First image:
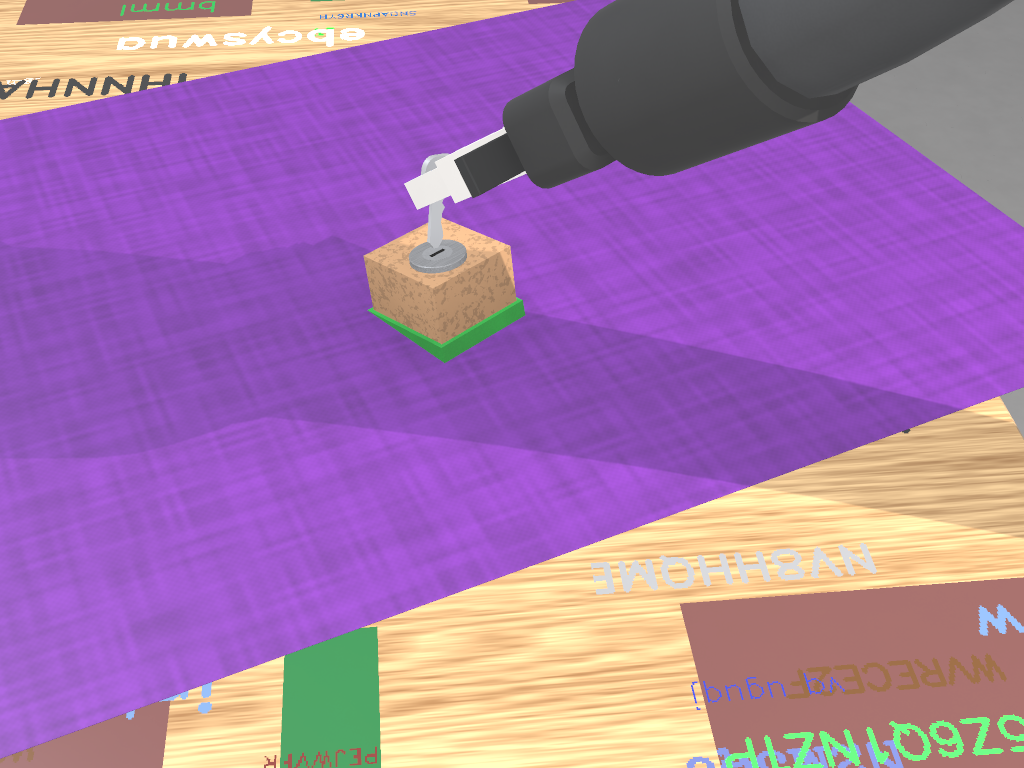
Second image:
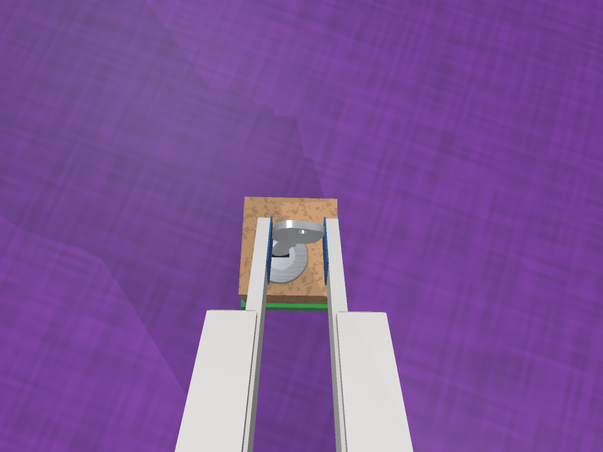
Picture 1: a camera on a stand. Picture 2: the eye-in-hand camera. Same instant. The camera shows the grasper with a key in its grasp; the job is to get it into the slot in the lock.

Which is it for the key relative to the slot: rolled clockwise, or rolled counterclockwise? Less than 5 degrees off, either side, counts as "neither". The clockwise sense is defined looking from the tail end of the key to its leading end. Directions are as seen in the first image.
neither
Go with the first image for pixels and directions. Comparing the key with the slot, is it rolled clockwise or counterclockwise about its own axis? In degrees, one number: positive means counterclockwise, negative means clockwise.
0
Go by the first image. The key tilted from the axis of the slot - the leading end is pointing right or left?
left
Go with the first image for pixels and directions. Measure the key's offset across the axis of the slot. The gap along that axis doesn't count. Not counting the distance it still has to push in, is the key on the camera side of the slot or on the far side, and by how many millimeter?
On the camera side, 0.9 mm.
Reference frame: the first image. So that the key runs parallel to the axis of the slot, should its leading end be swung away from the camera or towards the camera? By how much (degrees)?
away, 9 degrees
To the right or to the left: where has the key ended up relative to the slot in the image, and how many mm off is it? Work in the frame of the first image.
To the left, 0.8 mm
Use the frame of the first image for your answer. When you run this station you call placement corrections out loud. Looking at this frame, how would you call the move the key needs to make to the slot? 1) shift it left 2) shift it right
2
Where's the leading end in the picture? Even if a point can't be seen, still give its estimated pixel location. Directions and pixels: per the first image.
(434, 247)
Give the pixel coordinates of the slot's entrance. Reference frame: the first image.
(437, 252)
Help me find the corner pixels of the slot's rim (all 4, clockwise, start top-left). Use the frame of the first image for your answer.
(428, 255), (442, 248), (445, 250), (432, 257)
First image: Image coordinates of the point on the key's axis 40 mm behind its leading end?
(440, 161)
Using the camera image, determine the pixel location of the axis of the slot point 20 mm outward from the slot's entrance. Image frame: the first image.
(431, 214)
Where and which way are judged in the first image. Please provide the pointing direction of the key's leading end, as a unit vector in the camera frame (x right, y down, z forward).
[-0.08, 0.91, 0.41]
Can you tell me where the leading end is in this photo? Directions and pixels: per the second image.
(277, 253)
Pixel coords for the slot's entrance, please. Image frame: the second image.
(280, 255)
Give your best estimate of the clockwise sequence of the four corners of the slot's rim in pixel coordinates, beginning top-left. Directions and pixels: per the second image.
(271, 252), (289, 253), (289, 257), (271, 257)
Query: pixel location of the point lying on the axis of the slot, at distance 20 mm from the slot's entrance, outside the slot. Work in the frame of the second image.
(279, 243)
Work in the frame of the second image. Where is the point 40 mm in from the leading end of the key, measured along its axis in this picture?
(302, 227)
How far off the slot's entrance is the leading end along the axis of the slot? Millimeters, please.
3.5 mm
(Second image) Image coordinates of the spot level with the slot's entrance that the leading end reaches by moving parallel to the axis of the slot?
(278, 255)
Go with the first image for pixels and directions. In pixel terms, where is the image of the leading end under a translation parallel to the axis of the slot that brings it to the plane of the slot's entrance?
(435, 254)
